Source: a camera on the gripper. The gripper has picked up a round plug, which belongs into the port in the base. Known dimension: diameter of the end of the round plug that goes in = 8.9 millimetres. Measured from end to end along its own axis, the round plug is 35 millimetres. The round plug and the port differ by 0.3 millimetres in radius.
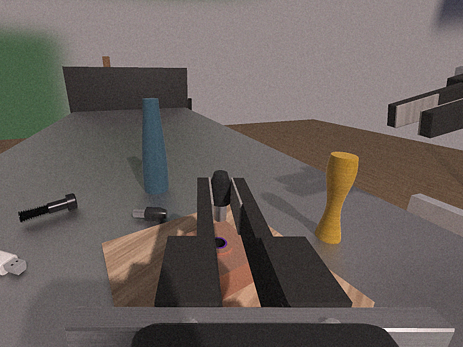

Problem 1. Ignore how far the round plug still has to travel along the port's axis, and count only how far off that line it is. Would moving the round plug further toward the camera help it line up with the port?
No
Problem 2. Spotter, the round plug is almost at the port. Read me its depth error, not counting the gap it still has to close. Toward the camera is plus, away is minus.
+2 mm
